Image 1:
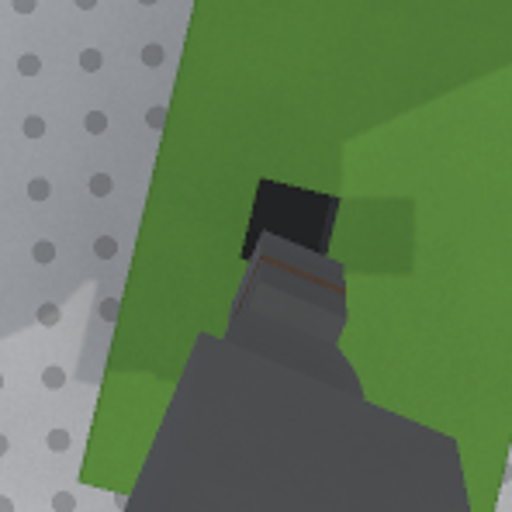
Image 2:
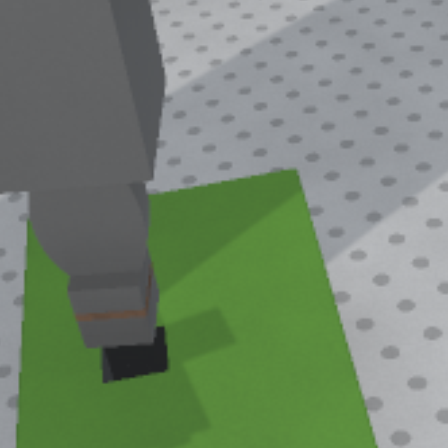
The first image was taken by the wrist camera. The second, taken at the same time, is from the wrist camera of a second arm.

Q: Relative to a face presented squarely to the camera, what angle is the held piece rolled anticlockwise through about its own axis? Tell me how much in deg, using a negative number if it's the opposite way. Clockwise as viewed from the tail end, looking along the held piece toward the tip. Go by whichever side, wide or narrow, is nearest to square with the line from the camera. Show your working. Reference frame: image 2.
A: Across its tip, its midline runs from (92, 324) to (155, 319)
Square to the camera, that would run from (92, 331) to (155, 312)
So it's rolled about 18° clockwise
=> -18
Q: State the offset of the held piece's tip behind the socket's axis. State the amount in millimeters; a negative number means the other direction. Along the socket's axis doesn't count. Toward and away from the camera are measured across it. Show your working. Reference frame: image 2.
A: Image 2: tip at (124, 321), socket at (134, 353)
Image 1: tip at (286, 283), socket at (290, 228)
Let g be the gap along the axis, d the offset away from image 2's camera, and s the offset to the right in image 2
s ≈ -0.2 mm
In image 2 it looks 5.5 mm out along the axis: 0.74 g + 0.68 d = 5.5
In image 1 it looks 6.5 mm out along the axis: 0.38 g - 0.92 d + 0.09 s = 6.5
Solving: g = 10.1 mm, d = -2.9 mm
=> -2.9
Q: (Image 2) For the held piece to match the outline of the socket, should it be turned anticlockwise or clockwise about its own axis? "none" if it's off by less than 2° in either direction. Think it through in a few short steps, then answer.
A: Across its tip, its midline runs from (92, 324) to (155, 319)
Matched to the socket, that would run from (92, 327) to (155, 315)
So it's rolled about 9° clockwise
=> anticlockwise
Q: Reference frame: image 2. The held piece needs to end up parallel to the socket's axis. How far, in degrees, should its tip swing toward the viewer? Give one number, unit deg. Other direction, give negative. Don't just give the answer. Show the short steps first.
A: If it were straight, the held piece would be seen about 49° from end-on
It's seen about 45° from end-on
Its tail end leans 49 - 45 = 4° toward the viewer, so its tip points away from the viewer
=> 4
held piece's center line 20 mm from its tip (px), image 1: (283, 379)
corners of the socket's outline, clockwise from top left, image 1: (259, 177), (340, 197), (321, 279), (239, 258)
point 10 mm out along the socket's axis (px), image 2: (122, 310)
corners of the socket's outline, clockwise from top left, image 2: (100, 337), (164, 325), (169, 370), (102, 383)
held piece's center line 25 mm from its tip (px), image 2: (89, 205)
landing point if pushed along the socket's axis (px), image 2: (136, 365)
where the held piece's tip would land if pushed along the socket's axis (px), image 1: (286, 249)
